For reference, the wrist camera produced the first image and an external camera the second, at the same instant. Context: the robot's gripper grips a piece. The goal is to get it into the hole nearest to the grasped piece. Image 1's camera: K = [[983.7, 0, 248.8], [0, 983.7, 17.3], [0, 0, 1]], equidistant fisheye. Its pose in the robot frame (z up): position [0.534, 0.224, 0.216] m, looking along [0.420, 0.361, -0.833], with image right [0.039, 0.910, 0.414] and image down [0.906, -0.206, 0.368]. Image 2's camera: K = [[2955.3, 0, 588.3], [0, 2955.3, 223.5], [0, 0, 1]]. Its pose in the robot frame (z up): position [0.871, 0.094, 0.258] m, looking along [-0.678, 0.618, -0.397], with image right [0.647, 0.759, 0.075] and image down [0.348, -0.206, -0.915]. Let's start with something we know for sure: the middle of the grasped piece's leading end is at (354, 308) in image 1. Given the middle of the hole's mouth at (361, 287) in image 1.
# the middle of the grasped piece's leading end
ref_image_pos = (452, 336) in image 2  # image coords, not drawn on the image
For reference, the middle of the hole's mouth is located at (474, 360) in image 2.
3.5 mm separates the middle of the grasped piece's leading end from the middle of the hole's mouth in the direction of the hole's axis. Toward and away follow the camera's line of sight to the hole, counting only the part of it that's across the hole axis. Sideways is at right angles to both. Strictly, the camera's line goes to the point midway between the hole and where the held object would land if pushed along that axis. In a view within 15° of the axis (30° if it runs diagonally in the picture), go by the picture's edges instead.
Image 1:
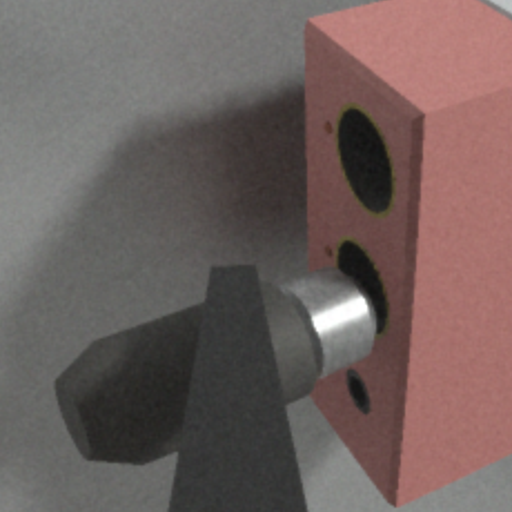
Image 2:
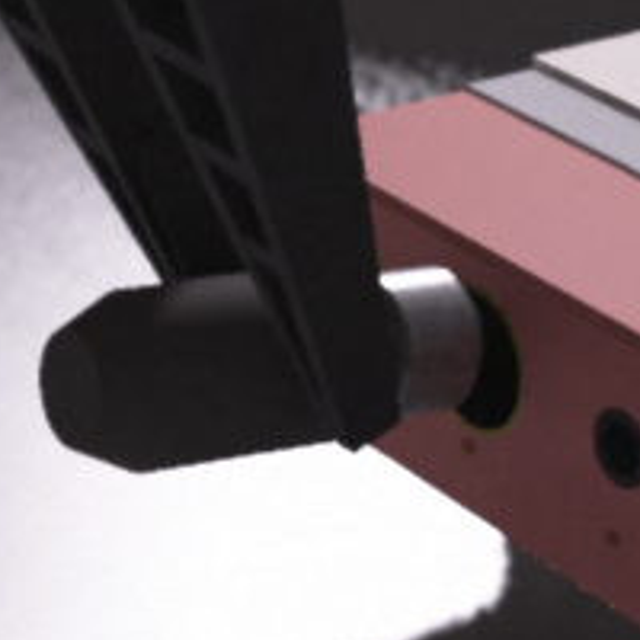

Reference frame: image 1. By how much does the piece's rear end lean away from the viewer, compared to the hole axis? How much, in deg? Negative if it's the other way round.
-6.4
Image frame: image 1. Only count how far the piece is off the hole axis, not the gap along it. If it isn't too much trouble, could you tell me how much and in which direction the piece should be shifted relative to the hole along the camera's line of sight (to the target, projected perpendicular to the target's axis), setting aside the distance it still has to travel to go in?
2.8 mm away from the camera
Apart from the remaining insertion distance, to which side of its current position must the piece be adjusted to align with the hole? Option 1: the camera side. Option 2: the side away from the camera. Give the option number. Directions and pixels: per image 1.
2
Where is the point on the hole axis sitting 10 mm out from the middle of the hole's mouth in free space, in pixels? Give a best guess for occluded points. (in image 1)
(307, 307)
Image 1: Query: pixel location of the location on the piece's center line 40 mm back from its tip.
(127, 399)
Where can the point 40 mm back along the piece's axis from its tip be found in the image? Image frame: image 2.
(143, 379)
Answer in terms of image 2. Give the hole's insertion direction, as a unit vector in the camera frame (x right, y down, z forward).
[0.75, -0.21, 0.62]
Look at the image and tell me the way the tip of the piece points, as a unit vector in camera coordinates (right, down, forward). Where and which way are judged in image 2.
[0.77, -0.09, 0.63]
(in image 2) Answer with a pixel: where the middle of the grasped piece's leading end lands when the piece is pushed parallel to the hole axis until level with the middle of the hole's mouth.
(476, 328)
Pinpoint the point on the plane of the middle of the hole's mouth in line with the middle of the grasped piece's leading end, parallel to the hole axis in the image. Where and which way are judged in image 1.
(373, 301)
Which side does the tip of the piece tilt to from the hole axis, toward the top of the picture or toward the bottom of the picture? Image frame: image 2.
Down
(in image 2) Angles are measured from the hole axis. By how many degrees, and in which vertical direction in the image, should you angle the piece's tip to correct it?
6.8° up
